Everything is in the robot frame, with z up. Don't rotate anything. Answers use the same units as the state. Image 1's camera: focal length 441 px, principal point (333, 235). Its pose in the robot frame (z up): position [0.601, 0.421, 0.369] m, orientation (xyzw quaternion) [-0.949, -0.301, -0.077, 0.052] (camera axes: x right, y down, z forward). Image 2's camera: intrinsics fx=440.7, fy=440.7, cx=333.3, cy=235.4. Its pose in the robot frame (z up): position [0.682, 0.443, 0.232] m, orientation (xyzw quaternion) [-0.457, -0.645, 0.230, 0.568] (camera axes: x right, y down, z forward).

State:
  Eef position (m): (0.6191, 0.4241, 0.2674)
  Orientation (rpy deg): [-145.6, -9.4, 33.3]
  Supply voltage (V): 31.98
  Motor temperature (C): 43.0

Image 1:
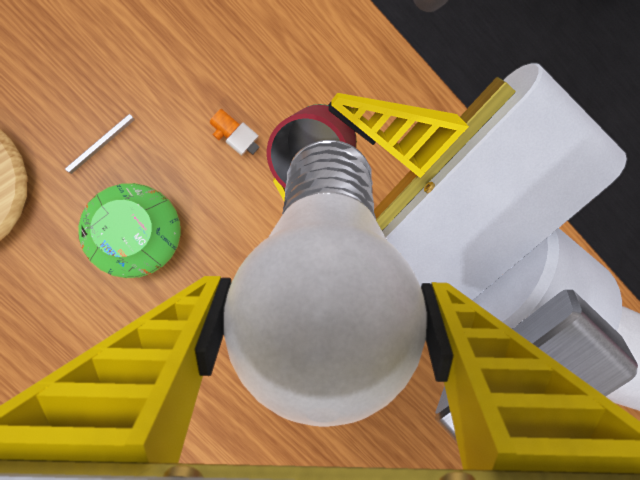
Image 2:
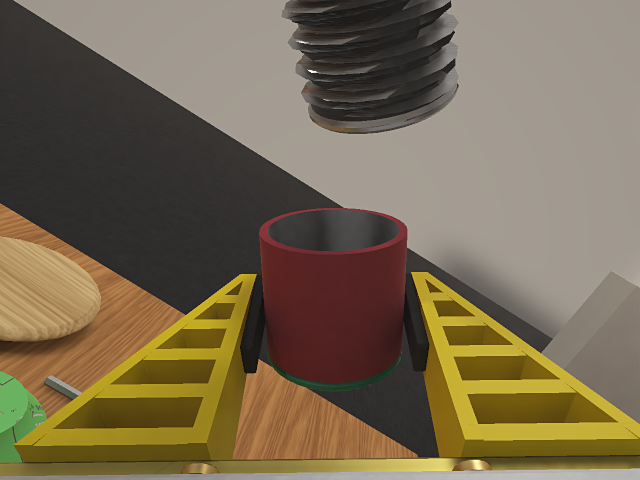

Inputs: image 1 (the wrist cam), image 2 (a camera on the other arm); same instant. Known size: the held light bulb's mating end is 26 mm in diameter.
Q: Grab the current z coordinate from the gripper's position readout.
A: 0.2674
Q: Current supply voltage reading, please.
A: 31.98 V
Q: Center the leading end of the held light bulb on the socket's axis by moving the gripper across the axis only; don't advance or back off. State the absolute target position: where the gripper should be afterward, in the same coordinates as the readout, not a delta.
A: (0.6094, 0.4175, 0.2632)
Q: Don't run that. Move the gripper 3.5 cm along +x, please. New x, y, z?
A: (0.6541, 0.4241, 0.2674)
